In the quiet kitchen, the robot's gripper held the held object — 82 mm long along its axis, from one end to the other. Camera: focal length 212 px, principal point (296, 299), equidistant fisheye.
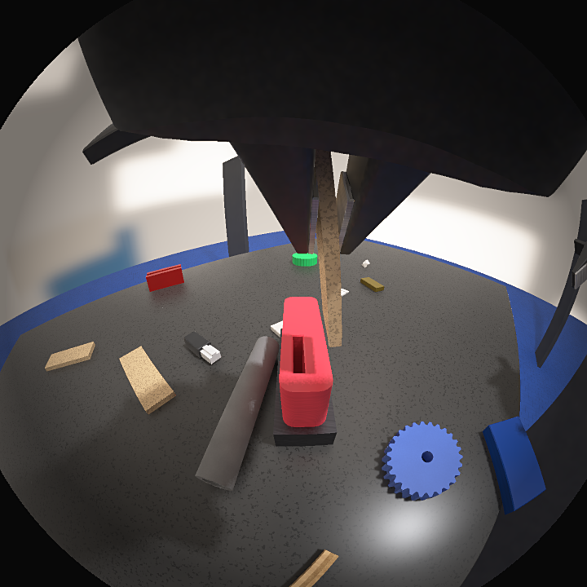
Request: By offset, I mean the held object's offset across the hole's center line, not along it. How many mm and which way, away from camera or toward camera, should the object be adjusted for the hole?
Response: 3 mm away from the camera.
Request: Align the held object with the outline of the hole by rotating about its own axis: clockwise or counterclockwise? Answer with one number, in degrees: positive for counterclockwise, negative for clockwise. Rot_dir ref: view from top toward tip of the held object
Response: 1
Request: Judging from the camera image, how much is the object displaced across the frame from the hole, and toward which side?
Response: 16 mm toward the right
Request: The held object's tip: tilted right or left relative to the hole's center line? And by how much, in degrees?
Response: Right, 7 degrees
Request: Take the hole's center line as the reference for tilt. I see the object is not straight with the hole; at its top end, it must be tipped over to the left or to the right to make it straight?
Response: It must be tipped to the right.
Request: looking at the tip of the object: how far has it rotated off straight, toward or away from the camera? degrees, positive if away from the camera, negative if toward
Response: +2°
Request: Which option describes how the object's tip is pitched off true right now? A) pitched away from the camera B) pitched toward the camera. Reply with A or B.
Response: A
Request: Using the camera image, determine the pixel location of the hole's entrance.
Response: (298, 352)
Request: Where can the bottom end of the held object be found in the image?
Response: (331, 326)
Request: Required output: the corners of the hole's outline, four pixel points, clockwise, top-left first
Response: (292, 335), (303, 335), (305, 372), (292, 372)
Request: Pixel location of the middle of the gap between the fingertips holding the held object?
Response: (322, 239)
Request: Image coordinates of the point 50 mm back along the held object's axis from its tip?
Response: (323, 216)
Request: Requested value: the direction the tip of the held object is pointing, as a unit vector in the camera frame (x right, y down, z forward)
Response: [0.12, 0.87, 0.48]
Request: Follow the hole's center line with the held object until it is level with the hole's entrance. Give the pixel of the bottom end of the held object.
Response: (327, 356)
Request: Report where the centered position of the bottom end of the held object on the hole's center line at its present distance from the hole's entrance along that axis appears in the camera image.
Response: (298, 322)
